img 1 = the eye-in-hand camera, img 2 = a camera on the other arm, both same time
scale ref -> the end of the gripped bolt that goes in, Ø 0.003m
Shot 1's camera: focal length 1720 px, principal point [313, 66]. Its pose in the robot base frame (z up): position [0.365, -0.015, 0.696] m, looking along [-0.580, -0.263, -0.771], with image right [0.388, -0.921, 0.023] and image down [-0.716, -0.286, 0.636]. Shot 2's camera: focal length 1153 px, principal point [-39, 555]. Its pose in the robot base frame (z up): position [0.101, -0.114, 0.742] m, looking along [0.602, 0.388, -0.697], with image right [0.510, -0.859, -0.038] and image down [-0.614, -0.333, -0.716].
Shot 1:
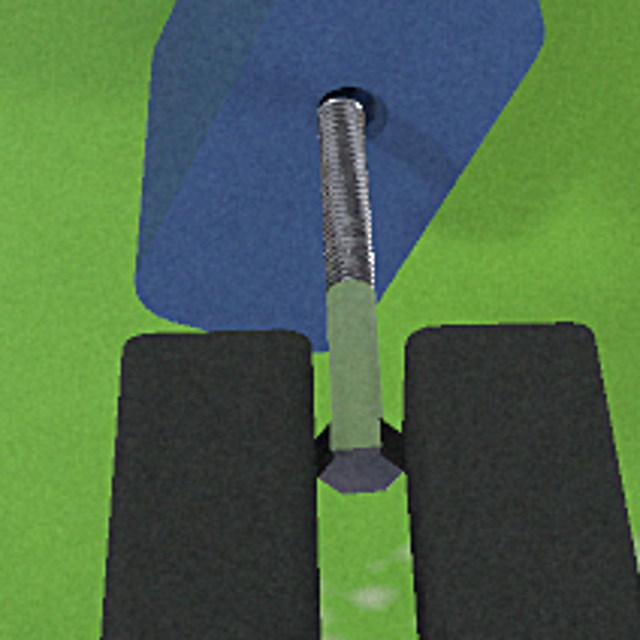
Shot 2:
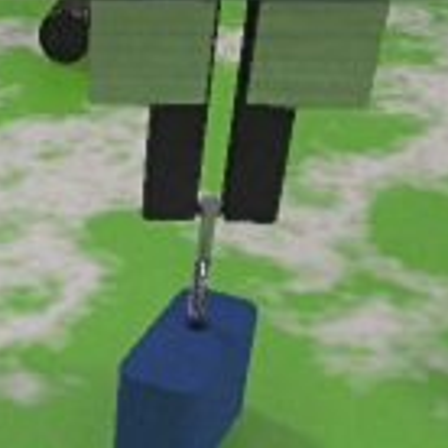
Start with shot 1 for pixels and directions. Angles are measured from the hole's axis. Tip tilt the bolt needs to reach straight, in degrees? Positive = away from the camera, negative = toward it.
+7.5°

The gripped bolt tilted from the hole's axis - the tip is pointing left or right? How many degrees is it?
0.0°

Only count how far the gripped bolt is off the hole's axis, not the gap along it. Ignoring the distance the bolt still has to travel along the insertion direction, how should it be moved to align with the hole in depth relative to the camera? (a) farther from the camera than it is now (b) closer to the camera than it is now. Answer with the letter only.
a

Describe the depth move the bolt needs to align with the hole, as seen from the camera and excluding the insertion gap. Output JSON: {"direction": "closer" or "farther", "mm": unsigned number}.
{"direction": "farther", "mm": 1.7}
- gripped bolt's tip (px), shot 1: [340, 111]
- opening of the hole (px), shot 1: [347, 116]
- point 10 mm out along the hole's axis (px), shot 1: [354, 222]
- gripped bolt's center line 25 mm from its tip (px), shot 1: [359, 449]
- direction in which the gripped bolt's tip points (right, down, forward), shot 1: [-0.03, -0.73, 0.68]
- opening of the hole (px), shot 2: [197, 324]
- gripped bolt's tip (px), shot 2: [195, 313]
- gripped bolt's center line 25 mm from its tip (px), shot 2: [209, 209]
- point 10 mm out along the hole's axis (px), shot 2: [202, 280]
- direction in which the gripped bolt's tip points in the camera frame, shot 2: [0.05, 0.62, 0.78]
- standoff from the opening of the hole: 1.4 mm
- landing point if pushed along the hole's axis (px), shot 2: [194, 319]
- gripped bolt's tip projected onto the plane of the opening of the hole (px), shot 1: [339, 97]

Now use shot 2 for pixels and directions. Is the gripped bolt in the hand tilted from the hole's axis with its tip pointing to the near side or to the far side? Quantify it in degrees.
far side, 7.5°

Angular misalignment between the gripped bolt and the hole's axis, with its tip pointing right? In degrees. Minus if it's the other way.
-1.0
